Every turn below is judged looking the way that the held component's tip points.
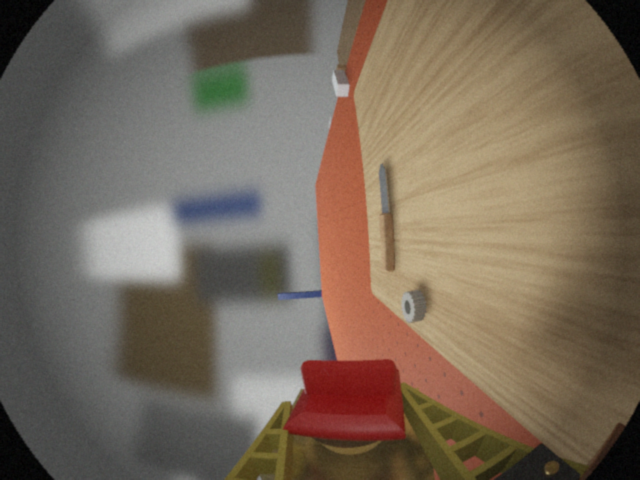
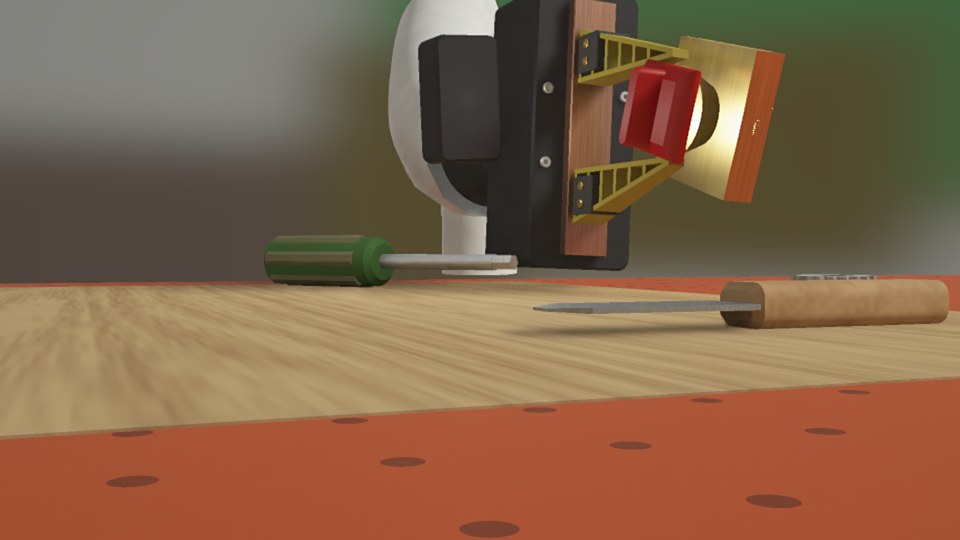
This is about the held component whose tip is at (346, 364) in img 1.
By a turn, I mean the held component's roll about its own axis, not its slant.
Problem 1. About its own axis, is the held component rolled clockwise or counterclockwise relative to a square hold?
counterclockwise
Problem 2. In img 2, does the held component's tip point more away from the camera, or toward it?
toward
